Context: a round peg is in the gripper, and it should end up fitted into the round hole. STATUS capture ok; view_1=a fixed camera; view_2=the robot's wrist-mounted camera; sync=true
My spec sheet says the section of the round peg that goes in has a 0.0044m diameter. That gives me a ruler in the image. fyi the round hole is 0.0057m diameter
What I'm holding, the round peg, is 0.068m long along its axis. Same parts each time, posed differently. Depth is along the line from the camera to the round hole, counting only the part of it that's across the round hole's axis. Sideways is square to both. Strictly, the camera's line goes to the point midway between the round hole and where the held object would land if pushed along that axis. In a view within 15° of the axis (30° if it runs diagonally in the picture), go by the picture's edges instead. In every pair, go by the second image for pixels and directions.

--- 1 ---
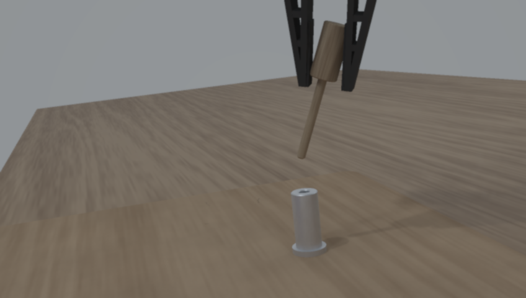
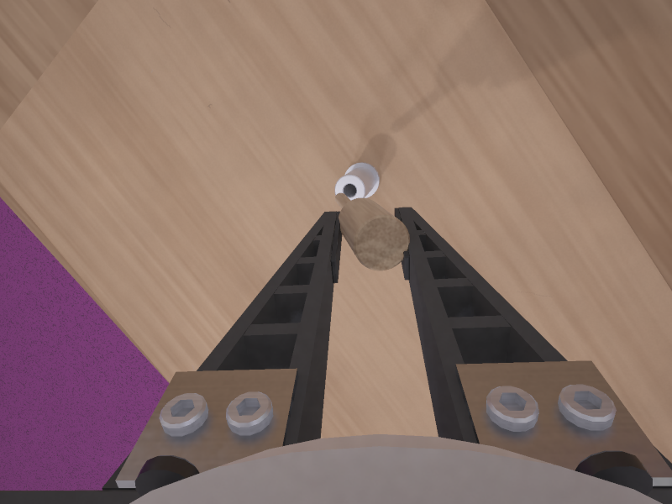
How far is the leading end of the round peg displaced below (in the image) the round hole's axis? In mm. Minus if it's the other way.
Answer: 0.0

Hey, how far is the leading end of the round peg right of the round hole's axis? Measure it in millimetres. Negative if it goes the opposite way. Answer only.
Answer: -0.2

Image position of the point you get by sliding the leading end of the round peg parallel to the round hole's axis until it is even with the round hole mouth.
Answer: [349, 190]

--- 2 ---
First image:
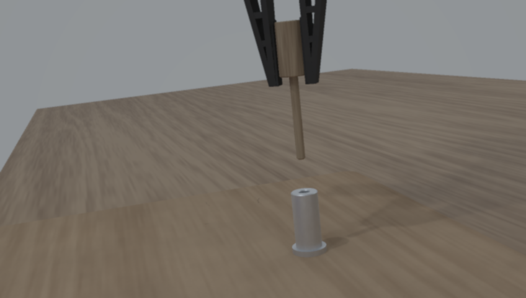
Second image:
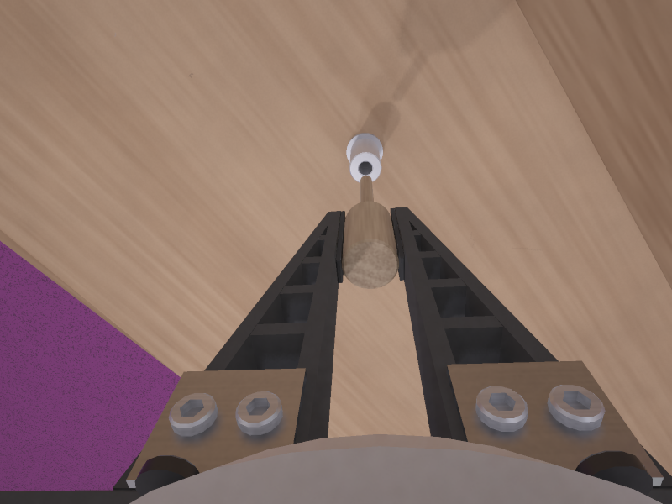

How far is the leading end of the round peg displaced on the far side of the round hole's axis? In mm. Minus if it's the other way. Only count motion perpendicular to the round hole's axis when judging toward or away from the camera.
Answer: 0.0

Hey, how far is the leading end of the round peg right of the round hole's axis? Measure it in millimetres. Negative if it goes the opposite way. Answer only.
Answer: 0.0

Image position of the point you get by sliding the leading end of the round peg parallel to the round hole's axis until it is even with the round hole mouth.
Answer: [365, 168]

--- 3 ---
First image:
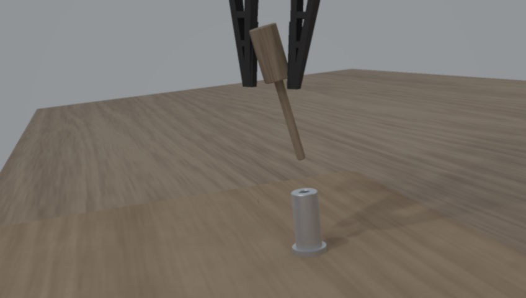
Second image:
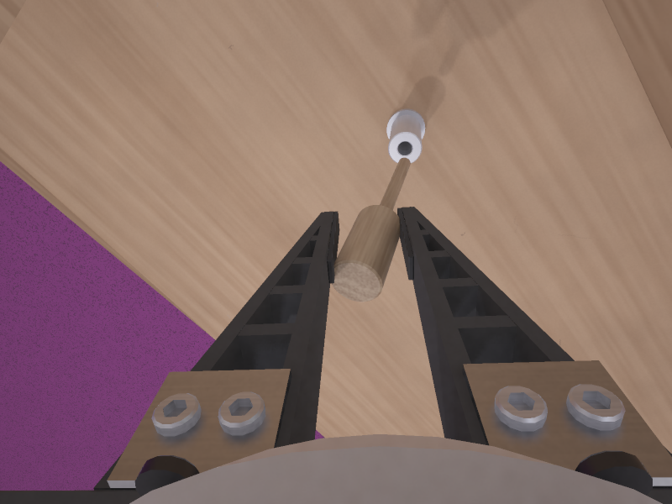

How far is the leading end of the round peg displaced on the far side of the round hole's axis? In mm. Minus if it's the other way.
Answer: -0.2

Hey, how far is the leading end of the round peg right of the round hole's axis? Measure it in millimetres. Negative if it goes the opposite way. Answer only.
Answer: 0.2

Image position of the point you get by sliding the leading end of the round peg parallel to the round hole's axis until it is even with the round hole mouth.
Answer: [405, 148]

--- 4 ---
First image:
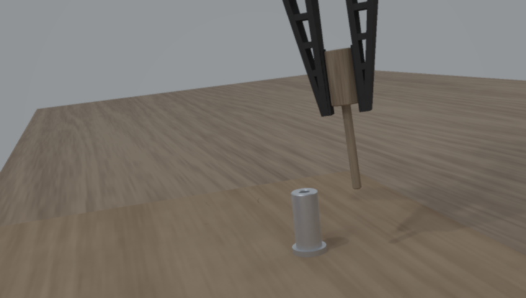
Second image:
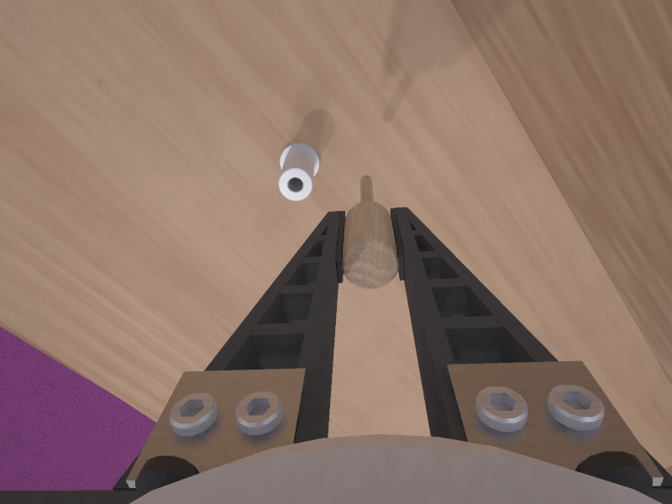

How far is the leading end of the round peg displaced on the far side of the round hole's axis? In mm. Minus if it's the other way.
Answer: -1.7

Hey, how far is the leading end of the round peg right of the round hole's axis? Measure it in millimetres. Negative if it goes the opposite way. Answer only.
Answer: 27.1

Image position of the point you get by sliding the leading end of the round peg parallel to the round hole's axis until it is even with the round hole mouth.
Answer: [365, 179]

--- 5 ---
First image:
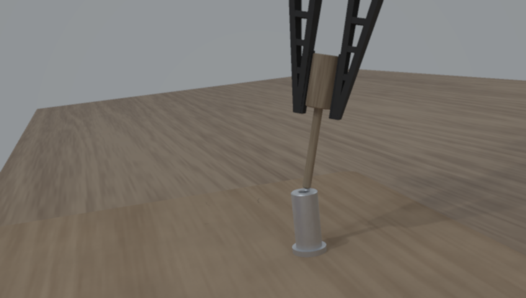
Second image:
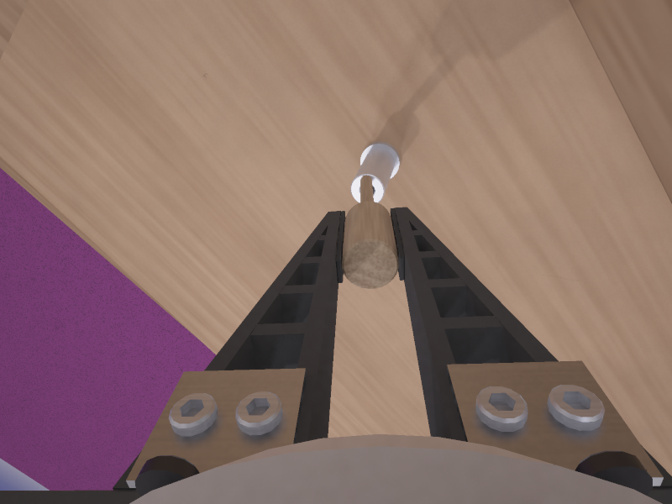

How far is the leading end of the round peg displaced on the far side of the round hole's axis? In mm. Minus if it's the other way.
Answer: -4.0

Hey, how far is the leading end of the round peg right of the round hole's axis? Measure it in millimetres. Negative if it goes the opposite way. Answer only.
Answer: -2.0

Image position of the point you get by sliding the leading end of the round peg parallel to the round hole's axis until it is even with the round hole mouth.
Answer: [366, 179]

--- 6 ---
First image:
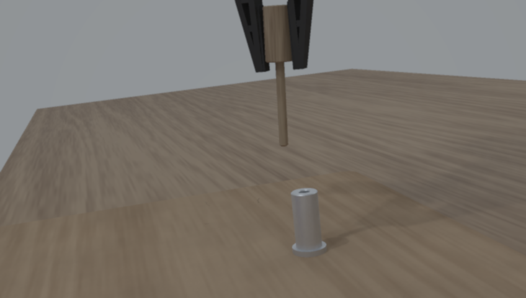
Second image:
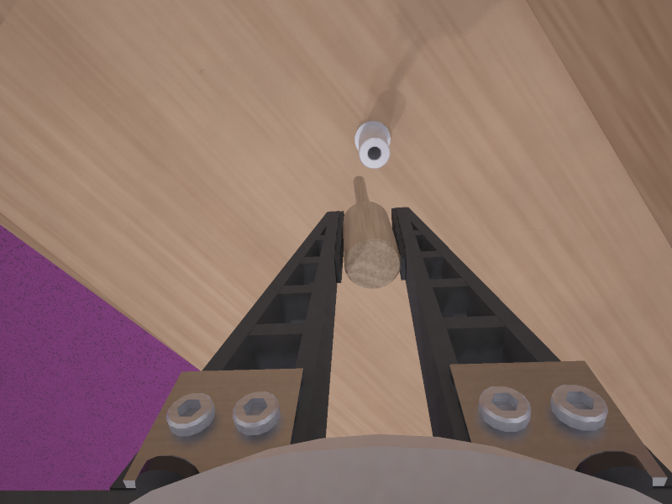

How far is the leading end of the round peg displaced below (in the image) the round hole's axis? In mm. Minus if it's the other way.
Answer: 4.6

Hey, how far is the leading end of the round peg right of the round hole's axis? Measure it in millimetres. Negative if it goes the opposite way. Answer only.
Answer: -6.5

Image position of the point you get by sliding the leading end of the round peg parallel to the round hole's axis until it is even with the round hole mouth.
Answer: [358, 164]
